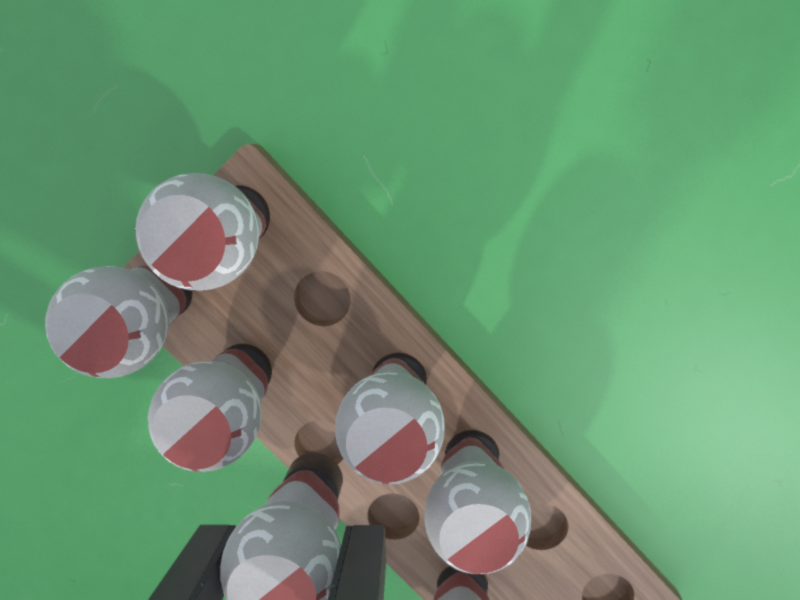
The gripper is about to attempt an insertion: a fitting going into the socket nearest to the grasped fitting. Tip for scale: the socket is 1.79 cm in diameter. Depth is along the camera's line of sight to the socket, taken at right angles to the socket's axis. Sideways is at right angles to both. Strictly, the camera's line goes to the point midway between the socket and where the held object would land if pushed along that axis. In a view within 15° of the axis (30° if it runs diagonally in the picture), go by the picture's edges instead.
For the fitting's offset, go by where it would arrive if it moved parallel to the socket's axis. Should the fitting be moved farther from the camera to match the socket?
No

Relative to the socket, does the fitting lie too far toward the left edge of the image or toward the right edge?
It lies too far toward the right edge.

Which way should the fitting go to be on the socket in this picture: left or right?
left
